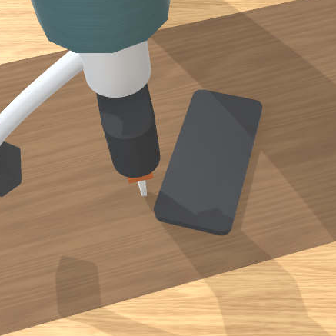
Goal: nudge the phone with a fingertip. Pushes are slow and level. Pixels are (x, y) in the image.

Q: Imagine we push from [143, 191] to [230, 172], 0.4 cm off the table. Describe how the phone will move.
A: It slides, and turns counterclockwise by about 35° (seen from above).
